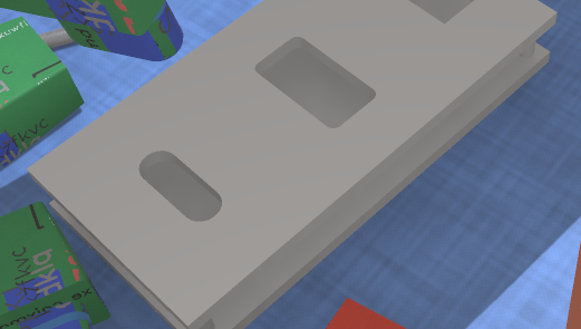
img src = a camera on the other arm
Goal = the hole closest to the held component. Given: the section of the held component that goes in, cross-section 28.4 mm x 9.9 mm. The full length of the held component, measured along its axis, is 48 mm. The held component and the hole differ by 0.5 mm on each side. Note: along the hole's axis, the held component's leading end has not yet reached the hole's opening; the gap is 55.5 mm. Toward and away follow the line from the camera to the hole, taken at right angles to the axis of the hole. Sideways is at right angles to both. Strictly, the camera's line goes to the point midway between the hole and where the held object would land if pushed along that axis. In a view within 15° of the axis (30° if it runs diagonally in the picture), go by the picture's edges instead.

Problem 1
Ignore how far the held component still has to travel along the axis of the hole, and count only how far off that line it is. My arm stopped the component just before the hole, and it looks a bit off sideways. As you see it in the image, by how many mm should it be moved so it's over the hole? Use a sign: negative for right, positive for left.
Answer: +1.9 mm
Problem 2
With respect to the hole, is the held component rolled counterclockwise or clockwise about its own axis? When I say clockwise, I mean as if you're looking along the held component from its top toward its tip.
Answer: counterclockwise
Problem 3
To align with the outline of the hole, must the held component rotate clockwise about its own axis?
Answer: yes
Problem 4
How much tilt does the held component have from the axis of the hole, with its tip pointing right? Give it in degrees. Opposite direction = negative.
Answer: 8
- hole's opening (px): (179, 185)
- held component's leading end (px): (127, 37)
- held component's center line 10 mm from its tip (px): (106, 4)
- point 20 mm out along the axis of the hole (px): (160, 139)
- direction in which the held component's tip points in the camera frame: [0.16, 0.45, 0.88]
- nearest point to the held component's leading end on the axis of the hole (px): (118, 37)
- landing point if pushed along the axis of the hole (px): (187, 185)
